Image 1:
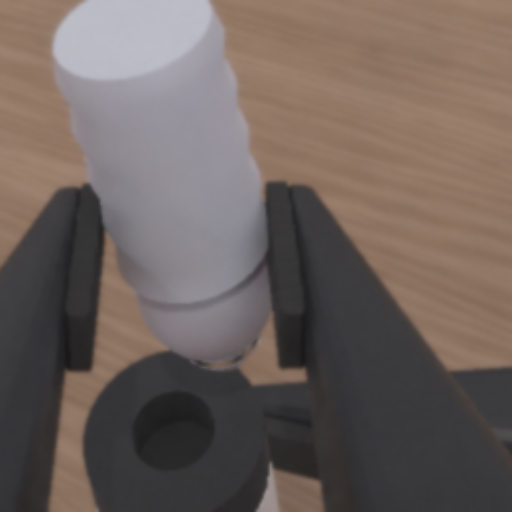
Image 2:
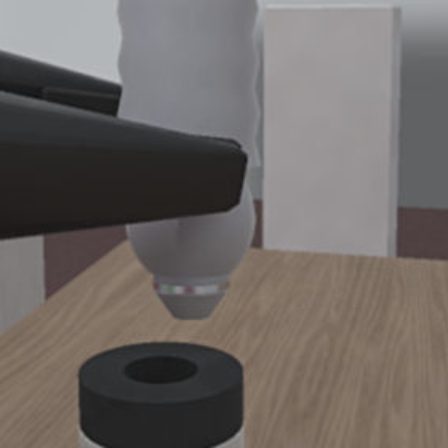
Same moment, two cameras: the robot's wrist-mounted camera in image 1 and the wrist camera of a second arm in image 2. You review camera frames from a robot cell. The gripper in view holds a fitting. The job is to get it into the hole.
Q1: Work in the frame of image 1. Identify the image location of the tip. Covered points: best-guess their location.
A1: [227, 353]

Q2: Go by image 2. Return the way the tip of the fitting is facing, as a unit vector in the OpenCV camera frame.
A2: [0.01, 1.00, 0.02]

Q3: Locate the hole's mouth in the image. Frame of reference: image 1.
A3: [173, 429]

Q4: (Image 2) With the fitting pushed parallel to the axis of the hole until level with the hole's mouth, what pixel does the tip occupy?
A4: [192, 389]

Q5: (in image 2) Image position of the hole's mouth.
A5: [160, 369]

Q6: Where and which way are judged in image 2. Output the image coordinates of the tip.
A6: [191, 315]

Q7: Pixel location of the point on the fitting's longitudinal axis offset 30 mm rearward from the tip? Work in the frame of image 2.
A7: [188, 62]

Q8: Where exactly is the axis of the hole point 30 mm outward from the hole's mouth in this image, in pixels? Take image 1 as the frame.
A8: [131, 238]

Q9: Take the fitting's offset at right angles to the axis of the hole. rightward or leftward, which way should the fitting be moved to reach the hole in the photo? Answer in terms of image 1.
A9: leftward

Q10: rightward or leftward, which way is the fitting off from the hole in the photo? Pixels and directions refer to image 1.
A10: rightward

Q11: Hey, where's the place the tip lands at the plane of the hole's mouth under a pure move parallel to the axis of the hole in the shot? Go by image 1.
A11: [236, 407]

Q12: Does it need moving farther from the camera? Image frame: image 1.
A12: No.

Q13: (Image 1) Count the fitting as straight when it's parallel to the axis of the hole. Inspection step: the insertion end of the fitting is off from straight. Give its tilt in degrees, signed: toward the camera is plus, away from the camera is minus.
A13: 2°

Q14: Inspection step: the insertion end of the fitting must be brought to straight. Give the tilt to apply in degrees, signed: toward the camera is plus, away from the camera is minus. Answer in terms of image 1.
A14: -2°

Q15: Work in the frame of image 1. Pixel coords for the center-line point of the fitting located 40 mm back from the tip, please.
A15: [144, 69]

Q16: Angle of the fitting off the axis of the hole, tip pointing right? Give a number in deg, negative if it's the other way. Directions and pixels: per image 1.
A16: 4

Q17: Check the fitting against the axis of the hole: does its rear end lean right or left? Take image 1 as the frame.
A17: Left

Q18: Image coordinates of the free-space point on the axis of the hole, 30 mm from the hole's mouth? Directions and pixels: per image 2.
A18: [156, 134]

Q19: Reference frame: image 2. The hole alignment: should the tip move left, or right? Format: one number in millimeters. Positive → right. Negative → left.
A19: -3.9

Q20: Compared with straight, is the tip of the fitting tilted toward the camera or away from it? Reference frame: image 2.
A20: The tip is tilted 5° toward the camera.

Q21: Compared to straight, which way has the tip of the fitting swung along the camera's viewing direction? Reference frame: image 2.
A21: Toward the camera
